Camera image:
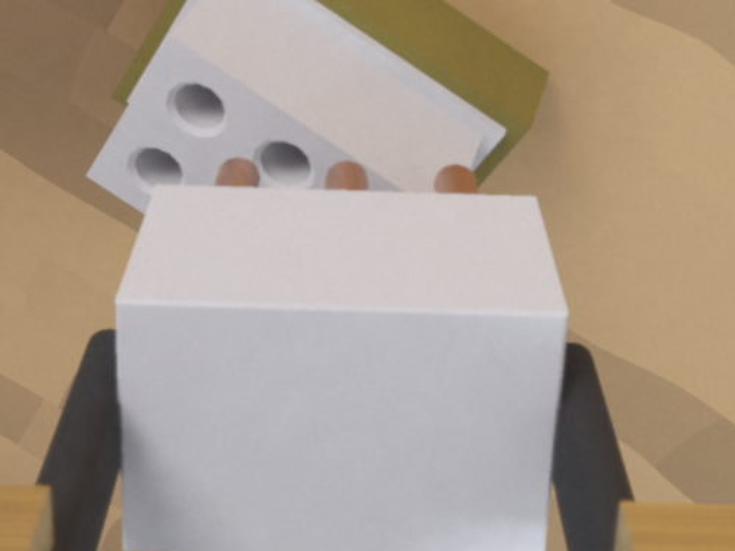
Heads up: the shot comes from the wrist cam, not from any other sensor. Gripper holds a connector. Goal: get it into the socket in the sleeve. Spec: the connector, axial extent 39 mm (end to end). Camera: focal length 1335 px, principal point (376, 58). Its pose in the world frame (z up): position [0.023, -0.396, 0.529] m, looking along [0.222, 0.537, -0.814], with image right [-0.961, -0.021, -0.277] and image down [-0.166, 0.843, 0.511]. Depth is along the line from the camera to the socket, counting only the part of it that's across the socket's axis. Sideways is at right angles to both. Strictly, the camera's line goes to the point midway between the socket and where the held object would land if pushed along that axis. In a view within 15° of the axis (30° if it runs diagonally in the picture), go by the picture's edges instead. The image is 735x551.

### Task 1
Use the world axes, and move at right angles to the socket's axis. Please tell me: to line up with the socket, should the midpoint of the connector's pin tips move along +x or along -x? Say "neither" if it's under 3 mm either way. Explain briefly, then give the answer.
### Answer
Move right ≈ -10.3 mm, along [-0.93, 0.37, 0.00]
Move farther from the camera ≈ 7.1 mm, along [0.37, 0.93, 0.00]
x: -10.3 × -0.93 + 7.1 × 0.37 = 12.2 mm
Answer: +x

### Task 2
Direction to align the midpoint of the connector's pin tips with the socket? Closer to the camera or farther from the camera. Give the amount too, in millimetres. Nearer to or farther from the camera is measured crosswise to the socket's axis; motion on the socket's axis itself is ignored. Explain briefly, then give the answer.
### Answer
Leading end at (345, 228), socket at (260, 197)
Gap along the axis ≈ 5.6 mm
Pushed straight in, it lands at (359, 198)
Its miss has a component of 45.5 px closer to the camera
Scale that way ≈ 6.36 px/mm
Offset = 45.5 / 6.36 = 7.2 mm
Answer: 7.2 mm farther

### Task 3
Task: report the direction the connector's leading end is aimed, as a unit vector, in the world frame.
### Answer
[0.27, 0.23, -0.94]

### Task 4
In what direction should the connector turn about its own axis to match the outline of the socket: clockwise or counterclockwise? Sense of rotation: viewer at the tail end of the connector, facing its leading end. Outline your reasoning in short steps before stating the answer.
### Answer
Across its leading end, its midline runs from (223, 225) to (466, 232)
Matched to the socket, that would run from (240, 169) to (446, 286)
So it's rolled about 30° counterclockwise
Answer: Clockwise

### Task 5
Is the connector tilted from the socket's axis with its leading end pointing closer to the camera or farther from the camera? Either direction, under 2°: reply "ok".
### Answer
Farther

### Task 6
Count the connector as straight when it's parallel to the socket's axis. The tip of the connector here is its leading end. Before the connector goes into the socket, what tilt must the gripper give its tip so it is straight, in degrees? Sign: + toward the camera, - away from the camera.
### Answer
+19°

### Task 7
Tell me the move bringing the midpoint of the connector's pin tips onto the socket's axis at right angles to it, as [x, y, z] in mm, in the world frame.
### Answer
[12.2, 2.8, 0.0]

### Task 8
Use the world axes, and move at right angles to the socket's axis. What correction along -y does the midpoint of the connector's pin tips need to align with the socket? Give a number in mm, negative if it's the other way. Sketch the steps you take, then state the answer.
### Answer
Move right ≈ -10.3 mm, along [-0.93, 0.37, 0.00]
Move farther from the camera ≈ 7.1 mm, along [0.37, 0.93, 0.00]
y: -10.3 × 0.37 + 7.1 × 0.93 = 2.8 mm
Answer: -2.8

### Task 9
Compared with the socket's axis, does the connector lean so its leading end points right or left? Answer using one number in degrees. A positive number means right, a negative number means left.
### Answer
-10

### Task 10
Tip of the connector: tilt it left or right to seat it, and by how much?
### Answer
Right by 10°
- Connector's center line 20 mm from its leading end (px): (342, 320)
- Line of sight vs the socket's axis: 43°
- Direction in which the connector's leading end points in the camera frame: [-0.01, -0.33, 0.94]
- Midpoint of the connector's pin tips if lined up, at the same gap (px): (243, 226)
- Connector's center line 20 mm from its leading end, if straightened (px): (286, 351)
